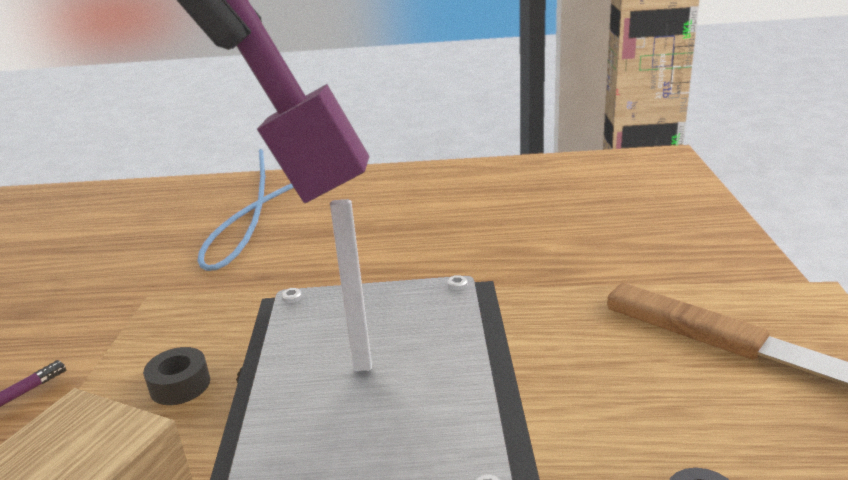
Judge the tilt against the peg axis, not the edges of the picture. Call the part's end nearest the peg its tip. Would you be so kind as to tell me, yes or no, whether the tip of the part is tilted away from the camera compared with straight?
No

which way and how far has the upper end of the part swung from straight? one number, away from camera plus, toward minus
+10°

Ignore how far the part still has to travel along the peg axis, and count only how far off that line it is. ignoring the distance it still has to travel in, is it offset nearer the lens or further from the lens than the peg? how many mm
further from the lens, 1.1 mm

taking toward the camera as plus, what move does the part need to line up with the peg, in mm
+1.1 mm

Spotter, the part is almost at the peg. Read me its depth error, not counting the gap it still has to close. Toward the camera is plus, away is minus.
-1.1 mm

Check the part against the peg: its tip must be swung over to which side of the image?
Left

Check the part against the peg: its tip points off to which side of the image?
Right

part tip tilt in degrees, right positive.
23
